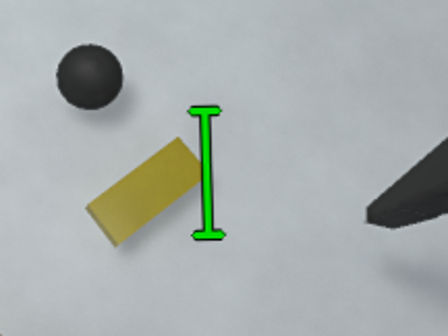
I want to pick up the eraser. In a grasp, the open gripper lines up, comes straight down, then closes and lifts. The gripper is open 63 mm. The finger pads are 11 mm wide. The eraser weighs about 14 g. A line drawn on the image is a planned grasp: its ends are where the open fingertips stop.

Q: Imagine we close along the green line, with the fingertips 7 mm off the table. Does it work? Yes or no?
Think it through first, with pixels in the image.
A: Open fingertips: (208, 234) and (204, 111)
Way in: clear.
The fingers overlap it by 5 mm from their tips.
They only catch its edge, so the first finger pushes it aside.
Answer: No
